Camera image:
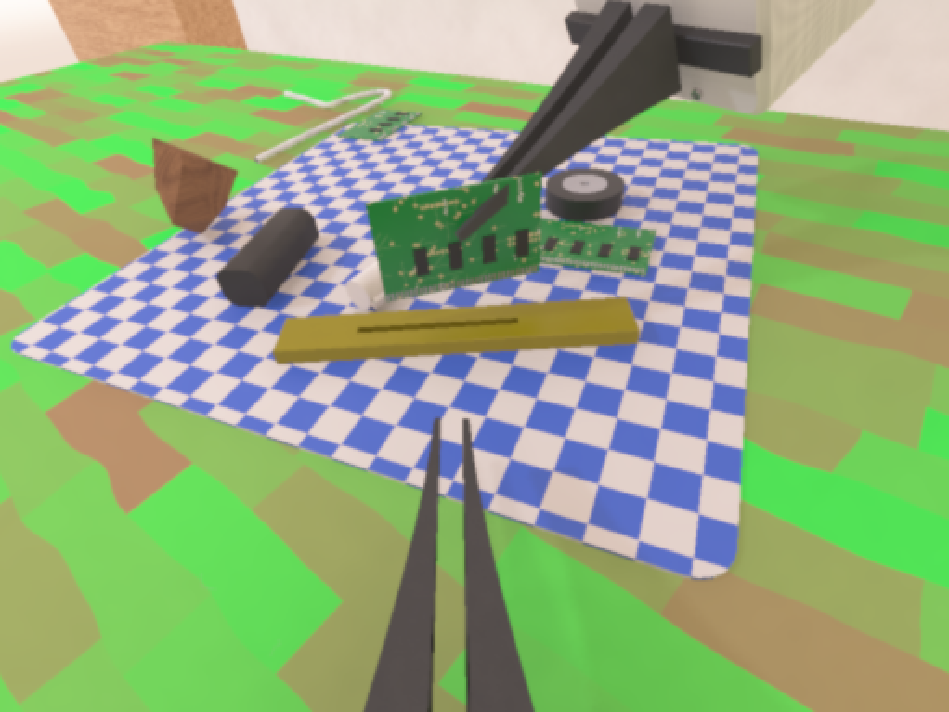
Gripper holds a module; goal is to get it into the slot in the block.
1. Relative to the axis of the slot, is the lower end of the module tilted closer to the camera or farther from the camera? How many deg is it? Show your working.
If it were straight, the module would be seen about 56° from end-on
It's seen about 56° from end-on
Its tail end leans 56 - 56 = 0°
Answer: 0°
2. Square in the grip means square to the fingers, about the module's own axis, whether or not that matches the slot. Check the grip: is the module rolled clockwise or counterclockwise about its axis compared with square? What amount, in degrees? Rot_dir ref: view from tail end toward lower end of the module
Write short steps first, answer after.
Across its lower end, its midline runs from (389, 301) to (536, 272)
Square in the fingers, that would run from (397, 315) to (523, 259)
So it's rolled about 20° clockwise
Answer: clockwise, 20°
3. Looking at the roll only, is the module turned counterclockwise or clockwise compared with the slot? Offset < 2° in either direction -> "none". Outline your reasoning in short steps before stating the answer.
Across its lower end, its midline runs from (389, 301) to (536, 272)
Matched to the slot, that would run from (389, 291) to (540, 281)
So it's rolled about 13° counterclockwise
Answer: counterclockwise
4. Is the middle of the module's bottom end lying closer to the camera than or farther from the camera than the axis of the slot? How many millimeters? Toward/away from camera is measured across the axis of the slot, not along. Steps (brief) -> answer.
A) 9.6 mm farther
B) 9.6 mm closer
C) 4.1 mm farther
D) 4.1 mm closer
Lower end at (463, 286), slot at (436, 325)
Gap along the axis ≈ 11.9 mm
Pushed straight in, it lands at (465, 308)
Its miss has a component of 13.4 px farther from the camera
Scale that way ≈ 1.39 px/mm
Offset = 13.4 / 1.39 = 9.6 mm
Answer: A
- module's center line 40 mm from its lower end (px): (455, 196)
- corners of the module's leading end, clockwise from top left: (388, 299), (535, 271), (536, 272), (389, 302)
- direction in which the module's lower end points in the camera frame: [0.09, 0.74, 0.67]
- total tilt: 0°
